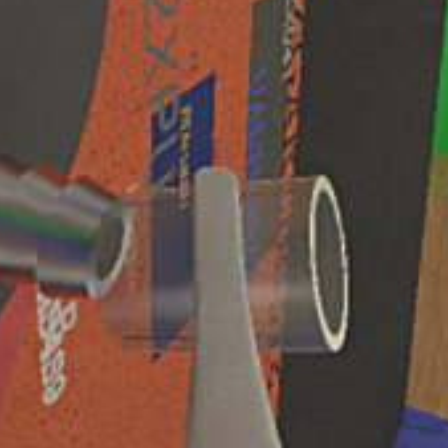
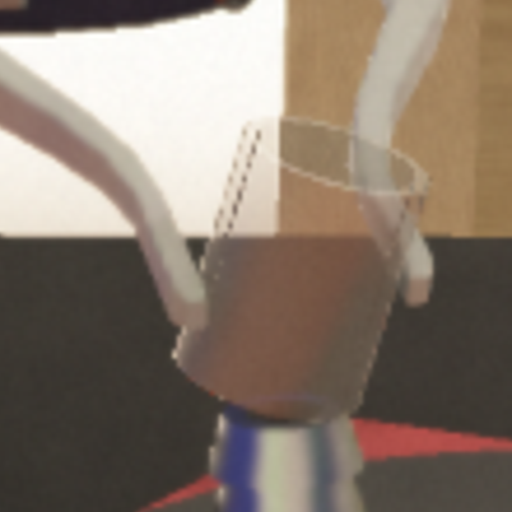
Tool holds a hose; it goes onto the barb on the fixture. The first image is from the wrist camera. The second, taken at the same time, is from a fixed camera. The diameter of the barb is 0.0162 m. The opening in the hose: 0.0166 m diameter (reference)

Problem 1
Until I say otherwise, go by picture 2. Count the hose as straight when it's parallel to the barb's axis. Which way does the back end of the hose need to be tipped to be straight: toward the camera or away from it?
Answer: The back end needs to be tipped away from the camera.
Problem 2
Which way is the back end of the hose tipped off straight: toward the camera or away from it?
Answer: The back end is tipped toward the camera.
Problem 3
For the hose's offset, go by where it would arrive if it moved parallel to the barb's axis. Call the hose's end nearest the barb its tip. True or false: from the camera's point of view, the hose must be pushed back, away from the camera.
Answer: False
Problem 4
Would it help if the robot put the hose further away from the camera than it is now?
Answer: No
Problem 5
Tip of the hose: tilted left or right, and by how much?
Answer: Left by 18°
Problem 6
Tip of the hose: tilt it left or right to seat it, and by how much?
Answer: Right by 18°
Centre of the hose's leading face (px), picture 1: (129, 270)
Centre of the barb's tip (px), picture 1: (110, 248)
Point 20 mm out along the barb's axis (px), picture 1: (259, 294)
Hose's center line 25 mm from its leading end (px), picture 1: (325, 261)
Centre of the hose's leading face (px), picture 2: (267, 380)
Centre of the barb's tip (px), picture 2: (284, 411)
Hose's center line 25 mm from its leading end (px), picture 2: (335, 160)
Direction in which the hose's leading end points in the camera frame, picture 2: [-0.33, 0.90, 0.30]
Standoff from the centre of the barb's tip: 3 mm
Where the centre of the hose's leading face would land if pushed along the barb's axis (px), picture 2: (268, 409)
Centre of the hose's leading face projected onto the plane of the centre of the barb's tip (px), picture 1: (106, 263)
